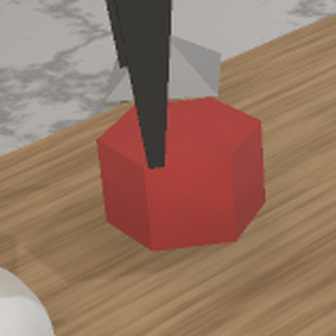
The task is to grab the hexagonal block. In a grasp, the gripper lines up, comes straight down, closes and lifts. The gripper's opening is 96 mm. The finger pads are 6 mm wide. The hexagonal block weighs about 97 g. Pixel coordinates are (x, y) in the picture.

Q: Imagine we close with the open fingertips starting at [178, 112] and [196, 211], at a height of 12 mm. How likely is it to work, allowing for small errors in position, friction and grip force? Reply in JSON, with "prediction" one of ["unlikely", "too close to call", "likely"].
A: {"prediction": "unlikely"}
